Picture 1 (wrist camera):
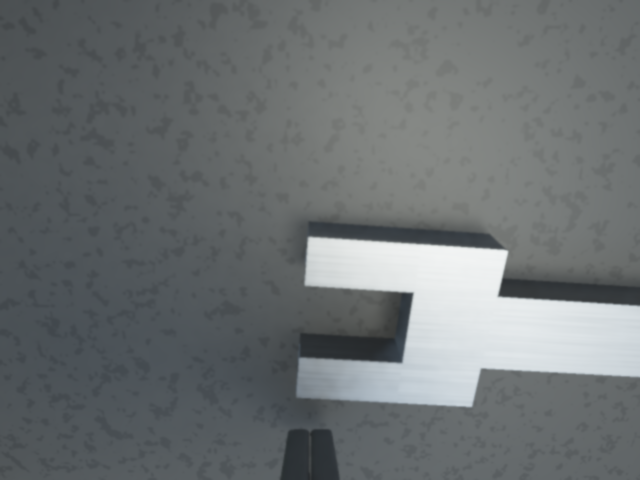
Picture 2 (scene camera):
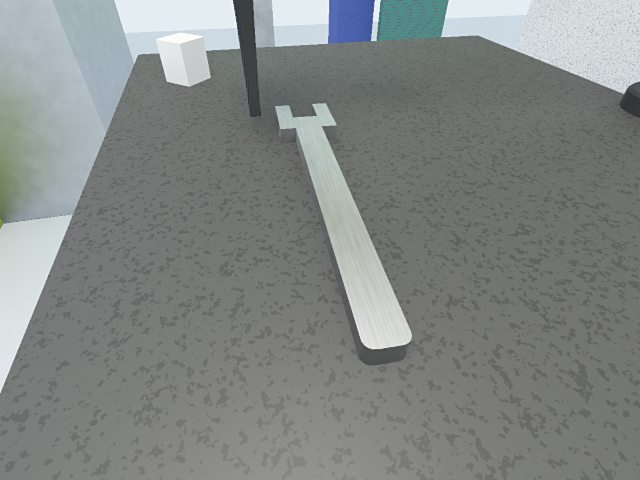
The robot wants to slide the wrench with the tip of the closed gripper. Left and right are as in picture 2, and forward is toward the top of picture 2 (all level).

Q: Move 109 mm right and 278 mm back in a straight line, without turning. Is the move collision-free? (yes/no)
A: no
